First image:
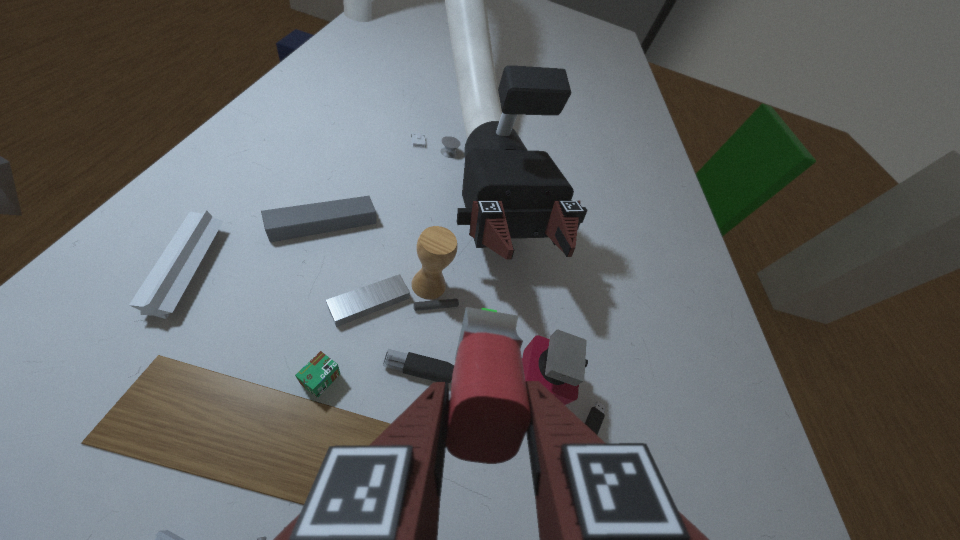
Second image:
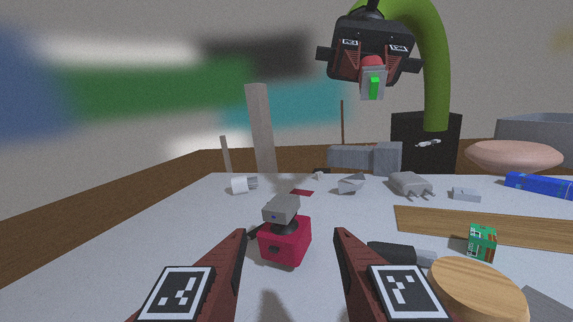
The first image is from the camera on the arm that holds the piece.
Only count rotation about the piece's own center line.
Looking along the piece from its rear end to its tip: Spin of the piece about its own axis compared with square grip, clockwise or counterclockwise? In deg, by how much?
clockwise, 12°
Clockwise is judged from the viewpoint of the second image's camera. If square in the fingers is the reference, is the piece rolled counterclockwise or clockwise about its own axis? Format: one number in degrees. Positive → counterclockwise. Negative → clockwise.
+12
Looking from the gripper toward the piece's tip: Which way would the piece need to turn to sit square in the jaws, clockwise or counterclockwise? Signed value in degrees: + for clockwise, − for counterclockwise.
-12
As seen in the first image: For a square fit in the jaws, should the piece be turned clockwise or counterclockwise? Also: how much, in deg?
counterclockwise, 12°
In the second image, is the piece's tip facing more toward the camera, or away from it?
toward
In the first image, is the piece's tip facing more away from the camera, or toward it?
away
